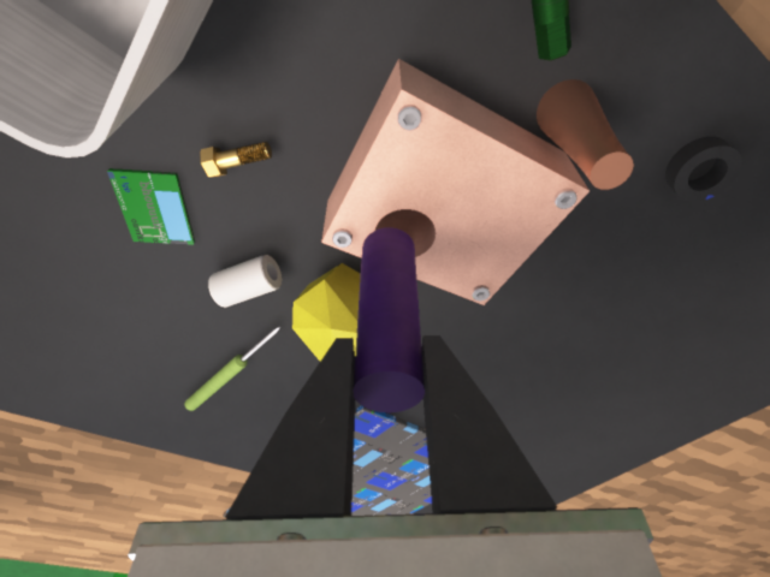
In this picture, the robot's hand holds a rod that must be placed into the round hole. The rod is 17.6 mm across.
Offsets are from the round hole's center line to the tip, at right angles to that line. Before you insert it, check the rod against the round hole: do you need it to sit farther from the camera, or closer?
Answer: Closer
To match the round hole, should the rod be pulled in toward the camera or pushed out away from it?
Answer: Pulled in
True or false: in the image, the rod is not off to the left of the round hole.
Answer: False
